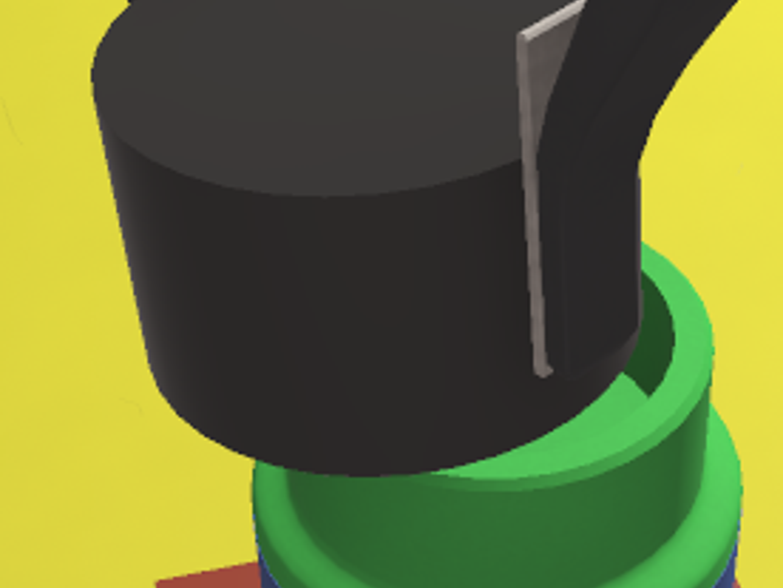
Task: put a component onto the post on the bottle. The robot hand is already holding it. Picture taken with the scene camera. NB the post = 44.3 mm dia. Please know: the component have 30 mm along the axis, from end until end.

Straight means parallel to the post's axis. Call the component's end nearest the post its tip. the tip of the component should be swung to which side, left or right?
left
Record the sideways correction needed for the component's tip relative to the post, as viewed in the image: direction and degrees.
Left, 2.8°
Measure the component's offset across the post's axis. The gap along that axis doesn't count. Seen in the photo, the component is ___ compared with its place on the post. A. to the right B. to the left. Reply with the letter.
B
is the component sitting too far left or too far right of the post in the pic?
too far left
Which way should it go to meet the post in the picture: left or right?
Right
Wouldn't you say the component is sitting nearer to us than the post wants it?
Yes
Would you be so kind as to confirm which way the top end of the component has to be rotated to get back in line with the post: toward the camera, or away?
Toward
